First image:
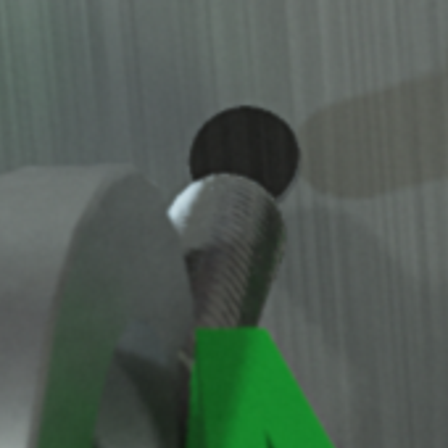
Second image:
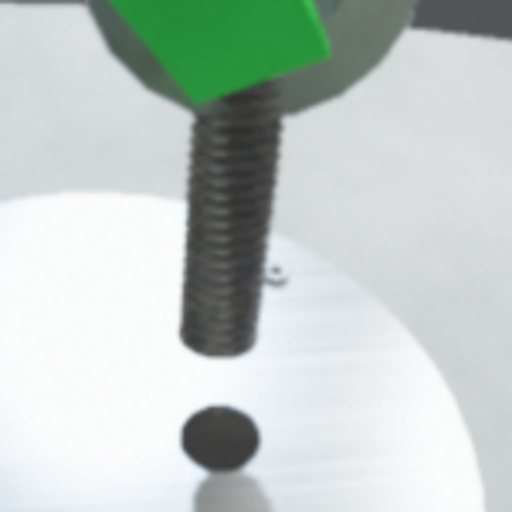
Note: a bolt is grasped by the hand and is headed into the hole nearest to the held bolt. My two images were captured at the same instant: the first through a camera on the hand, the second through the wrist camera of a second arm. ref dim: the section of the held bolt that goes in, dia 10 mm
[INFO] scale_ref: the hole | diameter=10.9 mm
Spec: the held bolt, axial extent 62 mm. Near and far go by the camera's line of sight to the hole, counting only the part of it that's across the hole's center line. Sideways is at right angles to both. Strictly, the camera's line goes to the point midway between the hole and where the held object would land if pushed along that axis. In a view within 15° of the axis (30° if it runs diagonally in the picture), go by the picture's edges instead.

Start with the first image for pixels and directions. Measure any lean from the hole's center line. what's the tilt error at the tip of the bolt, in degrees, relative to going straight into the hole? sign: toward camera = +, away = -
-8°
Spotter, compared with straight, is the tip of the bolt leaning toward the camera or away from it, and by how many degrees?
Away from the camera, 8°
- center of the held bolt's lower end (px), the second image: (217, 339)
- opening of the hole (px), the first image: (245, 160)
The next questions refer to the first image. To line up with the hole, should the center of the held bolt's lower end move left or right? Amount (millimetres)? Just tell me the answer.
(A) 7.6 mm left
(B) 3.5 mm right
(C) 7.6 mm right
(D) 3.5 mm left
B
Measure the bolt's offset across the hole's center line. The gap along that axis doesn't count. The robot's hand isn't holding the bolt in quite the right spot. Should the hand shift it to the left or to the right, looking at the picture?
It should shift it to the right.
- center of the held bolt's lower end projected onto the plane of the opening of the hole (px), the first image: (209, 169)
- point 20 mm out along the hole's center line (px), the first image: (278, 239)
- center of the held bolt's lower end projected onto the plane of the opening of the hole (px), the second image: (212, 415)
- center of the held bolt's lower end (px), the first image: (228, 229)
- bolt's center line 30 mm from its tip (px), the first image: (148, 383)
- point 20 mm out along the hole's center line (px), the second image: (226, 338)
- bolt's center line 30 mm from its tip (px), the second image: (239, 97)
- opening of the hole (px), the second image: (219, 437)
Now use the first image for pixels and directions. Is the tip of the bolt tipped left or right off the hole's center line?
right
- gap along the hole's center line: 15.7 mm
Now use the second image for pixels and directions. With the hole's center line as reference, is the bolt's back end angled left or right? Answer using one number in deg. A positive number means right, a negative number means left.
2
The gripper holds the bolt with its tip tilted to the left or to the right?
The tip is tilted to the left.
